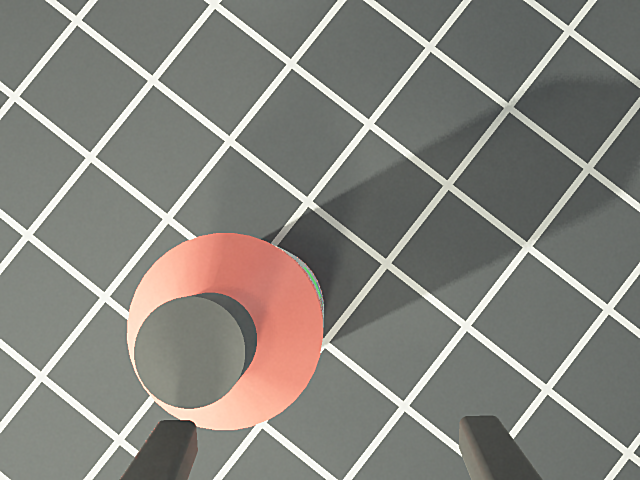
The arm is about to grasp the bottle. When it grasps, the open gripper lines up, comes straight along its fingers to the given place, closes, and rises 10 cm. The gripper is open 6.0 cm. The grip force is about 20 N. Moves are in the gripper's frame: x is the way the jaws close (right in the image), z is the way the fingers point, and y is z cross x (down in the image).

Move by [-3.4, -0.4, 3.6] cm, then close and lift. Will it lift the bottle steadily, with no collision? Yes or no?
Yes

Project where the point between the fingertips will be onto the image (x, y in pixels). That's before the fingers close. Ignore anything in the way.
[206, 360]

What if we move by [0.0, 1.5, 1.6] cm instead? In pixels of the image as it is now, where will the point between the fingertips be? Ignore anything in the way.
[328, 457]

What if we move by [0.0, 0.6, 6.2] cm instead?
[327, 355]
